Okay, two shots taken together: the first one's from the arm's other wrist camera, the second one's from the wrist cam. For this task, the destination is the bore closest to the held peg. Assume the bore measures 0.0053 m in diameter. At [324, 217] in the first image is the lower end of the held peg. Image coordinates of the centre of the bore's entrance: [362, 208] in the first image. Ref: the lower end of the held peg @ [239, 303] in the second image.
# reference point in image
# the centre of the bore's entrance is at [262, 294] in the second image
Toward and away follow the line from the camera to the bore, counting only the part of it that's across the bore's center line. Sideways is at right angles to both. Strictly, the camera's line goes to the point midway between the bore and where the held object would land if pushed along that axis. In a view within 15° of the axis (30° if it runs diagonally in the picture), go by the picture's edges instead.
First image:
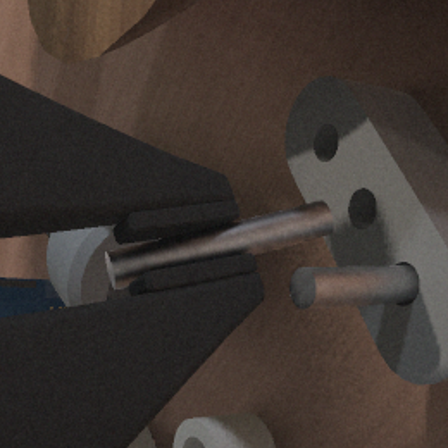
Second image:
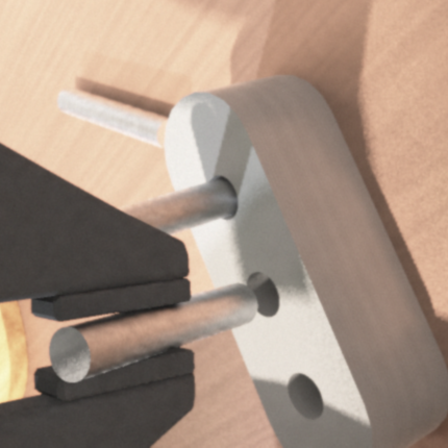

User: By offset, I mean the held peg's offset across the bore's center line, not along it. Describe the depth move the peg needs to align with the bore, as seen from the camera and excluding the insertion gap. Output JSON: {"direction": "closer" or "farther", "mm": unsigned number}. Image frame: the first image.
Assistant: {"direction": "closer", "mm": 1.4}

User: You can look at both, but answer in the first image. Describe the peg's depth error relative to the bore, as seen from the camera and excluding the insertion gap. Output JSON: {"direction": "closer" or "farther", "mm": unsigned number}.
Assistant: {"direction": "farther", "mm": 1.4}

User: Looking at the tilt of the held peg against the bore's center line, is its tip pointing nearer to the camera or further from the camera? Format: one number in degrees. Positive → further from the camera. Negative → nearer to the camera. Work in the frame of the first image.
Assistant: -13

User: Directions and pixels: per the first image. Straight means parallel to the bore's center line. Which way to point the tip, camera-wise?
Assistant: Away from the camera.

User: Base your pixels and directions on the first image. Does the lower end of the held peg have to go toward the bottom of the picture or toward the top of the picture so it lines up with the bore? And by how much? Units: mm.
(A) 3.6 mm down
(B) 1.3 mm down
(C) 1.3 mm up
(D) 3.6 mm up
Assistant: C

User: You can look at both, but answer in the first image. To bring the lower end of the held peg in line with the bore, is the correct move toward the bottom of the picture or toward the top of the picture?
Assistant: up

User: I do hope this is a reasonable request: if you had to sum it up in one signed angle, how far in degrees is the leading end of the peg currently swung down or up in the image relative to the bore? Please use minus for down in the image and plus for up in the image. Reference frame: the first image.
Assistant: +16°

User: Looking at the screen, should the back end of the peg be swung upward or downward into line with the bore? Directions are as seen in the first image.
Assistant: upward
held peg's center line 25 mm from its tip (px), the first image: [128, 266]
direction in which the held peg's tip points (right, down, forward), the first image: [0.92, -0.17, 0.35]
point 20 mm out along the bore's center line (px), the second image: [116, 355]
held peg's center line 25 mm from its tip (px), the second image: [86, 349]
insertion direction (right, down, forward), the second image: [0.78, -0.19, 0.60]
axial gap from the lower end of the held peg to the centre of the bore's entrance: 5.1 mm
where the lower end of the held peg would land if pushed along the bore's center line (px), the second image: [272, 289]
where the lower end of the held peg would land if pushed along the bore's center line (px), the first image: [354, 218]
